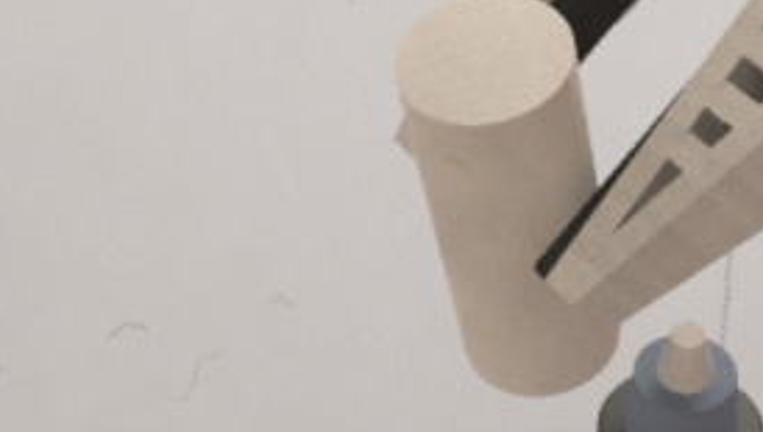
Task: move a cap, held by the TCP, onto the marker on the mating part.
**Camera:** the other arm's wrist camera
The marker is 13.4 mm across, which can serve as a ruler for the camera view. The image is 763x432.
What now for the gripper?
Swing the cap's upper end 7° right and 7° away from the camera, pivoting on its bottom. Shift the cap 17 mm right and 3 mm away from the camera. Then slide it straight on.
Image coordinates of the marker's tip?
[688, 335]
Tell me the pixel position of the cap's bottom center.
[542, 333]
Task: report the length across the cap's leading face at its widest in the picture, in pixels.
157
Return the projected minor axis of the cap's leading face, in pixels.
126
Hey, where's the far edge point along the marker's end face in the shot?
[688, 322]
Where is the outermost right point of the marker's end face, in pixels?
[705, 336]
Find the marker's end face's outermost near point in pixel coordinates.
[688, 347]
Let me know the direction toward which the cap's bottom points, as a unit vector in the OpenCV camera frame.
[0.16, 0.67, 0.73]
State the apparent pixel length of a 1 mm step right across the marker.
8.8
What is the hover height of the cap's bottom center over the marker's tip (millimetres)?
2
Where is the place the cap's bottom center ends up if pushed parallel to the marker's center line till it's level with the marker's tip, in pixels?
[542, 345]
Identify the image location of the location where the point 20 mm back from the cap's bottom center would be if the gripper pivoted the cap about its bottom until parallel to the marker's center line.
[544, 204]
